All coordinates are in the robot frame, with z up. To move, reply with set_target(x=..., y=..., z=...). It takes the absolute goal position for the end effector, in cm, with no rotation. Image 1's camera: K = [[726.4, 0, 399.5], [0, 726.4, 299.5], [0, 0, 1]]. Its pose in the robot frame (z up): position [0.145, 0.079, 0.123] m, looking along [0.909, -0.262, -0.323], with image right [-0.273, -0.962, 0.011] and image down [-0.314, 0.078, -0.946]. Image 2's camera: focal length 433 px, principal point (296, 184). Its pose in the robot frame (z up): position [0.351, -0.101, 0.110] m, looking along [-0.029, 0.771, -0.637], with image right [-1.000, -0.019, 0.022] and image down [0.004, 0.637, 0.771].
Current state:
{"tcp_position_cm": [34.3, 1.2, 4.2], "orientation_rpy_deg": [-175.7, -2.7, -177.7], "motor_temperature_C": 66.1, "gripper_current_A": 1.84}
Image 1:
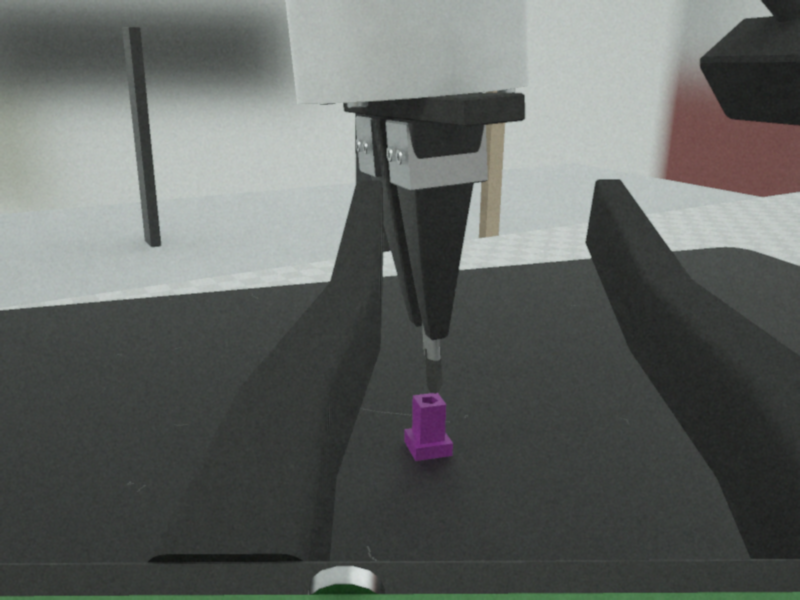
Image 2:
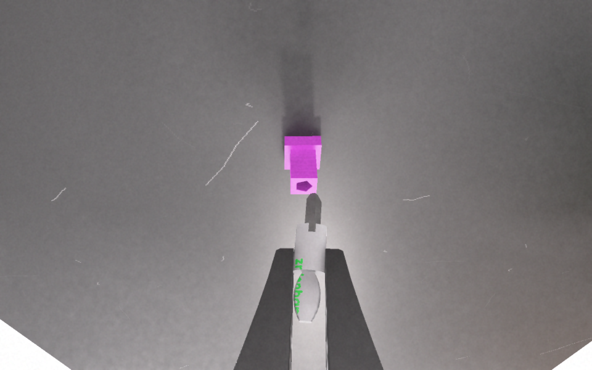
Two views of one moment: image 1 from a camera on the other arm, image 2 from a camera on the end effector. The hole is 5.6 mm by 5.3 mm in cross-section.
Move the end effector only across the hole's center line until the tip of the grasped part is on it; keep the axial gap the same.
set_target(x=34.6, y=1.3, z=4.2)
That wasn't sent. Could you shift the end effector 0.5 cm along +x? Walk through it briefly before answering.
Now at [34.3, 1.2, 4.2]
Move by [0.5, 0.0, 0.0]
x: 34.3 + 0.5 = 34.8
y: 1.2 + 0.0 = 1.2
z: 4.2 + 0.0 = 4.2
Answer: set_target(x=34.8, y=1.2, z=4.2)
